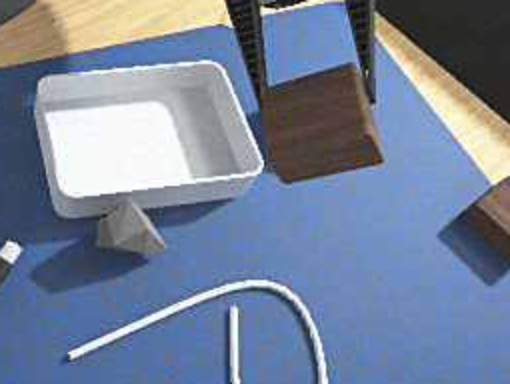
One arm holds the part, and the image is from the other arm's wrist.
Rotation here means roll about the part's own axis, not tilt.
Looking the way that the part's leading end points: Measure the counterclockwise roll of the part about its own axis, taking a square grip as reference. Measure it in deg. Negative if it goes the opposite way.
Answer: -4
